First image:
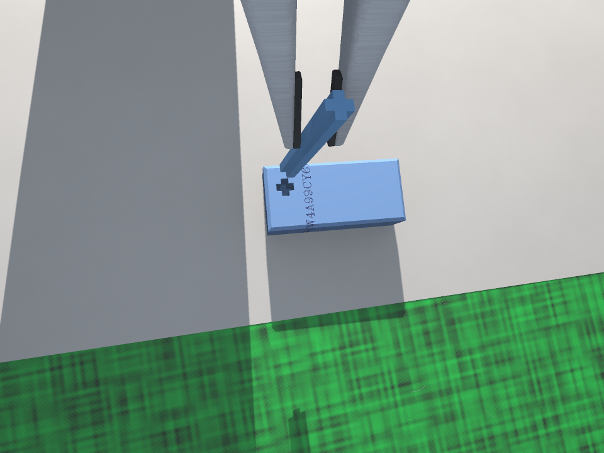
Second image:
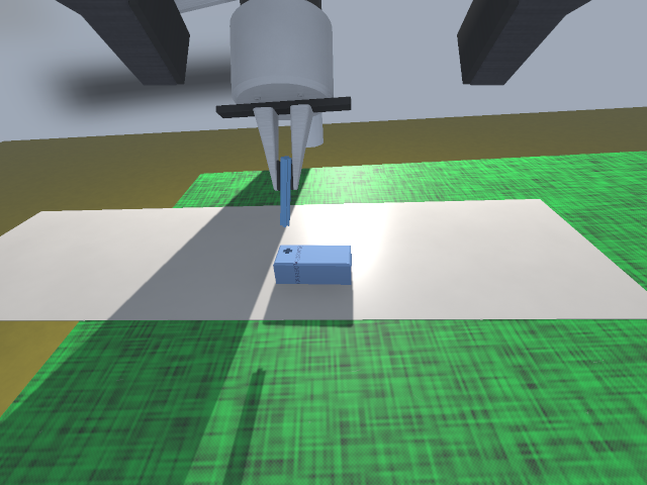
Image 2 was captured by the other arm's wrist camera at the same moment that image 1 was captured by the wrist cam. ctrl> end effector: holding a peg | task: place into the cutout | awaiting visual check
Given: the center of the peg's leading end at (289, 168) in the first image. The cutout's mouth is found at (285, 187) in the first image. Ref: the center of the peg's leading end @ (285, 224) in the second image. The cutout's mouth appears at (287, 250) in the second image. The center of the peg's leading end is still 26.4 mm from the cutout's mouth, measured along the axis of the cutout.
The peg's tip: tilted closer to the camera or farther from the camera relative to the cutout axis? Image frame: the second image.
farther

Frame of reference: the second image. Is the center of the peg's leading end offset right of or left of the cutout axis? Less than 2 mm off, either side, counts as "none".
none

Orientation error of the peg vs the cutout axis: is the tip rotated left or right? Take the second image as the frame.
left

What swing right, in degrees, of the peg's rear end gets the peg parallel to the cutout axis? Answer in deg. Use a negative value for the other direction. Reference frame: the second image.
-7

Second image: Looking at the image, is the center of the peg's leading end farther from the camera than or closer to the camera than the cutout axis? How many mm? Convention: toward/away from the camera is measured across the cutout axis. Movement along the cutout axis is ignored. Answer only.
farther, 2.1 mm

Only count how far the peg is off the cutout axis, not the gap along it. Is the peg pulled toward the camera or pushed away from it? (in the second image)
pushed

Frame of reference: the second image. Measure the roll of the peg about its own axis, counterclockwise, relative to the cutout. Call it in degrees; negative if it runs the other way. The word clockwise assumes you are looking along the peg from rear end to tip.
0
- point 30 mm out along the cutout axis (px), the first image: (290, 170)
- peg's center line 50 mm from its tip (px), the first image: (326, 121)
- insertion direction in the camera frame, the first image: [-0.12, 0.12, 0.99]
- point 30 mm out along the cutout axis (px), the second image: (284, 222)
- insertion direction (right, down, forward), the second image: [0.05, 0.84, 0.54]
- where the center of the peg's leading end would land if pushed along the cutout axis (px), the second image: (288, 249)
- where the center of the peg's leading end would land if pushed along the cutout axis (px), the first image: (284, 182)

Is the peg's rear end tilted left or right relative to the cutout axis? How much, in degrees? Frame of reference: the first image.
right, 7°

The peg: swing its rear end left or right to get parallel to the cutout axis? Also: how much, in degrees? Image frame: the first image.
left, 7°
